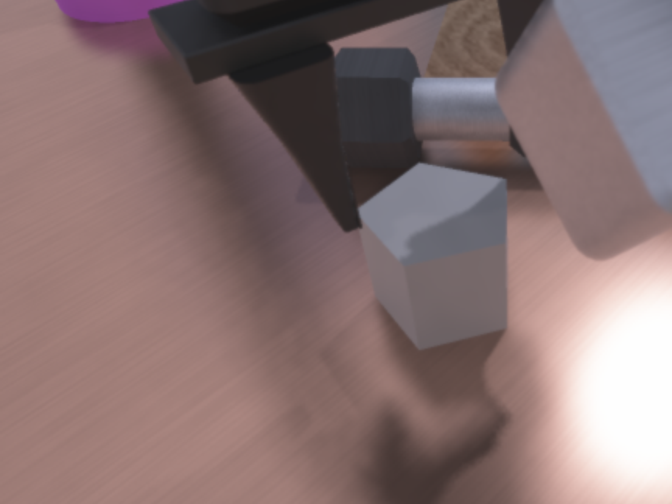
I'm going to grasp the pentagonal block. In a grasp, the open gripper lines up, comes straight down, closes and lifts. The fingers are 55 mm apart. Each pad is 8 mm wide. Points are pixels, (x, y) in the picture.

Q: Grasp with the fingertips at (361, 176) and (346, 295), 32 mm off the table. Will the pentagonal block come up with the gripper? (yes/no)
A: no
